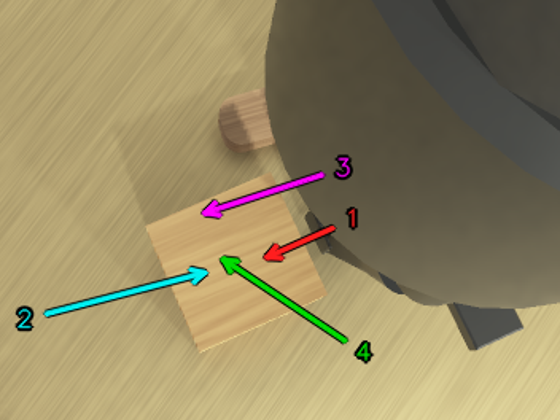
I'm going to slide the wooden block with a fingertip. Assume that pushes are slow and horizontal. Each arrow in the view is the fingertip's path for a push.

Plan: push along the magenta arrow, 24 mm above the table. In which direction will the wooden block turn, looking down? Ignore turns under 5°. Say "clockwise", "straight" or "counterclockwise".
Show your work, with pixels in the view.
The push goes from (321, 175) to (205, 212).
In the view, it goes mostly left.
The center of mass is at (232, 267).
The push's line passes above the center of mass.
Pushing left, above the center of mass, turns it counterclockwise.
Answer: counterclockwise
